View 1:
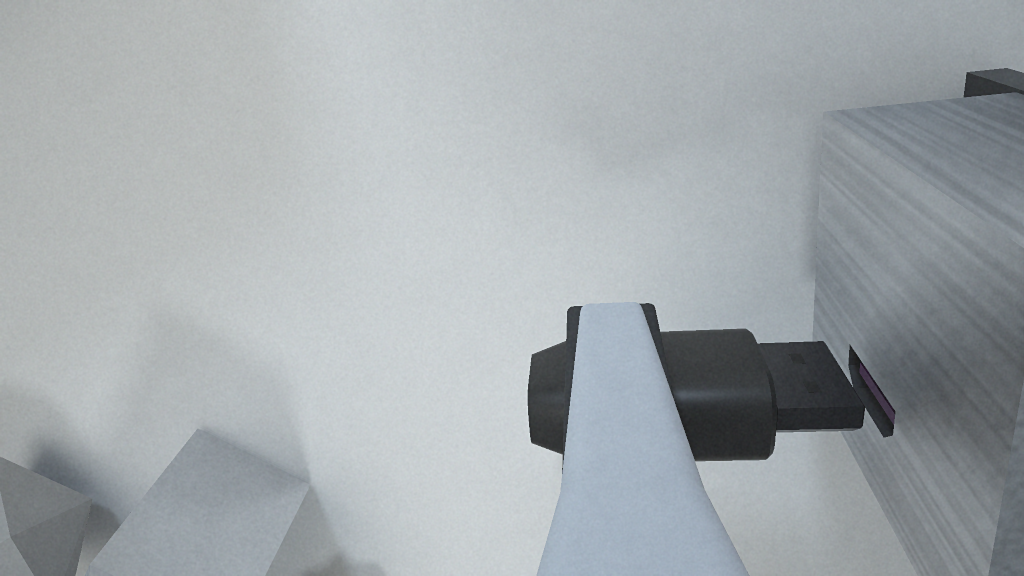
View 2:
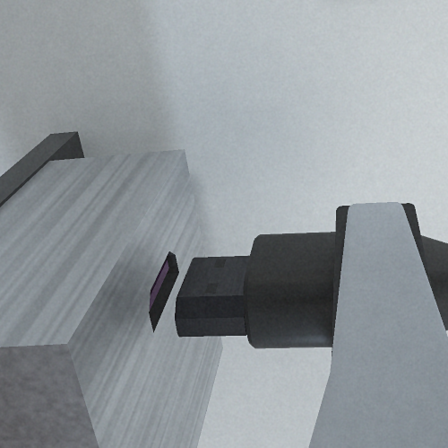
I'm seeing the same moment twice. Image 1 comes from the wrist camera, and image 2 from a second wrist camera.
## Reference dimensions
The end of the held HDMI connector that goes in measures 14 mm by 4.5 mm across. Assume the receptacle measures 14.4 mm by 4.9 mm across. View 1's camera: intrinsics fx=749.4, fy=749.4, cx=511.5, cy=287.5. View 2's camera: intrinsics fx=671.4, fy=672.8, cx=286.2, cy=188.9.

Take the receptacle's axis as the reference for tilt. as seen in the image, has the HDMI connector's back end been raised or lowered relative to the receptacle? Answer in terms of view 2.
it's been lowered.
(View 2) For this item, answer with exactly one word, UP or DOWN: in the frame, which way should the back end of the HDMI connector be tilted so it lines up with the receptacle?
UP
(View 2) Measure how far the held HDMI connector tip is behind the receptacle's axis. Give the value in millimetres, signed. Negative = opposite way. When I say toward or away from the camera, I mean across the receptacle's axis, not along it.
+0.4
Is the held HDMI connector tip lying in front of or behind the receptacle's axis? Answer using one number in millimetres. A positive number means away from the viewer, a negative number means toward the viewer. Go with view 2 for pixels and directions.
+0.4
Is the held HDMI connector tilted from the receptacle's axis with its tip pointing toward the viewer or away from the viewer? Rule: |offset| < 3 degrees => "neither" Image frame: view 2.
neither
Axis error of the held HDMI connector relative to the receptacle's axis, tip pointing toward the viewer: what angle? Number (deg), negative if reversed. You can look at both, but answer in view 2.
+1
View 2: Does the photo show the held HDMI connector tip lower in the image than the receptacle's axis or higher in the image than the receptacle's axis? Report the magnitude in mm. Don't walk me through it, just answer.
Lower, 0.9 mm
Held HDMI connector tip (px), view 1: (842, 388)
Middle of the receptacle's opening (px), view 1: (869, 393)
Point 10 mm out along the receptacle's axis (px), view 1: (777, 398)
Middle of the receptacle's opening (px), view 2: (163, 285)
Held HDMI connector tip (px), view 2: (186, 290)
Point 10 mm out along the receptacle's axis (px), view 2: (237, 280)
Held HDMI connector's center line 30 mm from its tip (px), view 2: (415, 284)
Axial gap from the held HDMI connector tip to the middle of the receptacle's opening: 3.0 mm
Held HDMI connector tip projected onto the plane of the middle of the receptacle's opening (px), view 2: (165, 292)
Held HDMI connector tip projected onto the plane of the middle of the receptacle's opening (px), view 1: (870, 386)
